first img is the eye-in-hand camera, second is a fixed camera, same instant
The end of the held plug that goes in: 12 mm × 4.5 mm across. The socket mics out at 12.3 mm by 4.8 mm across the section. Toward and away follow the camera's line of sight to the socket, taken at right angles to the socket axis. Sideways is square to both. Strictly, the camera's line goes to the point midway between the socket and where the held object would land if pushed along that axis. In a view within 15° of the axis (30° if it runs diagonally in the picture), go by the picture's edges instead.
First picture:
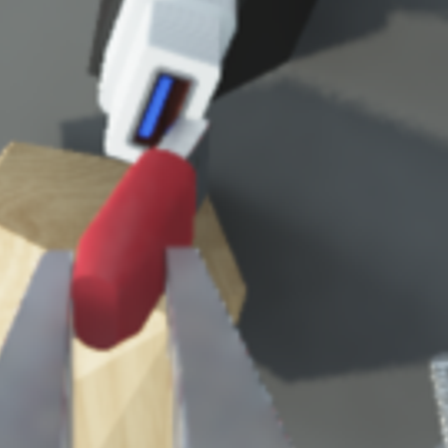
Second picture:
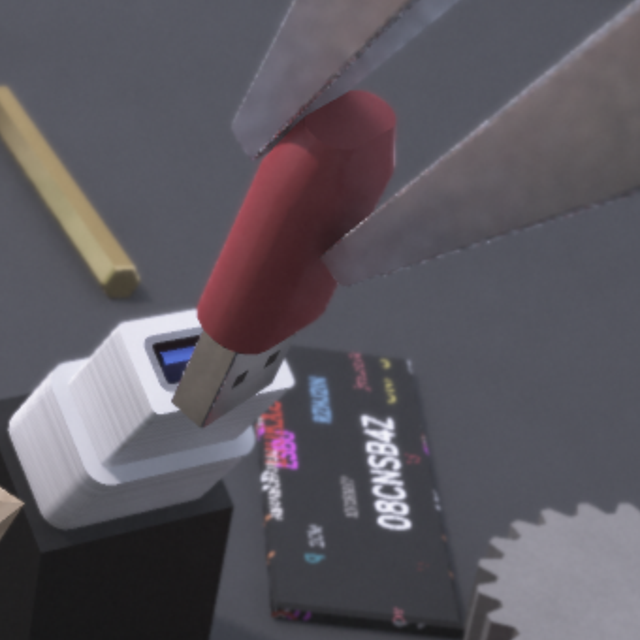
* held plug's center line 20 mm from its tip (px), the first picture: (144, 233)
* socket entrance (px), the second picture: (207, 355)

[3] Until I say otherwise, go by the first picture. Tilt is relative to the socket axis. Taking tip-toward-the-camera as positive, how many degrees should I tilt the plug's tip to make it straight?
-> 4 degrees

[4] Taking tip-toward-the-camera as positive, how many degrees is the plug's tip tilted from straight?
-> -4 degrees
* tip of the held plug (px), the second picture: (221, 393)
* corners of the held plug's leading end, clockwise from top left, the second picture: (168, 402), (241, 357), (272, 384), (200, 430)
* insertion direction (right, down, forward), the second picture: [-0.47, 0.45, 0.76]

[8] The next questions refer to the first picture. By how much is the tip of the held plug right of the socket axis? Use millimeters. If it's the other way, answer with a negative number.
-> 4.8

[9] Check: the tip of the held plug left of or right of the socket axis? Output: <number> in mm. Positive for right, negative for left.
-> 4.8
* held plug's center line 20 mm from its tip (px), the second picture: (287, 254)
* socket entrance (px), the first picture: (161, 112)
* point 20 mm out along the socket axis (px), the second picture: (298, 262)
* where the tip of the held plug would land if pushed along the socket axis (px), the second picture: (205, 408)
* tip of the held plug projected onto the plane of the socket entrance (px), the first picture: (193, 141)

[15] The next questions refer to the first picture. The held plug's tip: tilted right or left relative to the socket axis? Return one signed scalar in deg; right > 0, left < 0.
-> 16

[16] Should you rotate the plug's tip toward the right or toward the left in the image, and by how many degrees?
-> Toward the left, 16°
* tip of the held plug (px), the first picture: (192, 156)
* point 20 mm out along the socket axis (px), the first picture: (152, 201)

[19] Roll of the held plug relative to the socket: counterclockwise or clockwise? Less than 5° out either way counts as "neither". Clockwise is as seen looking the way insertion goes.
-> counterclockwise

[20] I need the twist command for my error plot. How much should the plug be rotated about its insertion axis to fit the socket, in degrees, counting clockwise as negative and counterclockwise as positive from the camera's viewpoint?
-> -18°

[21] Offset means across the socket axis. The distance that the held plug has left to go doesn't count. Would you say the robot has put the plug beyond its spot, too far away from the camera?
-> Yes

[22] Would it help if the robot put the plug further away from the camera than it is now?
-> No
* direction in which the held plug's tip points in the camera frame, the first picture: [0.34, -0.57, 0.75]
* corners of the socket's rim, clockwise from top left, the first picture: (158, 70), (193, 80), (163, 152), (130, 142)
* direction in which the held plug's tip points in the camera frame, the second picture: [-0.33, 0.68, 0.66]
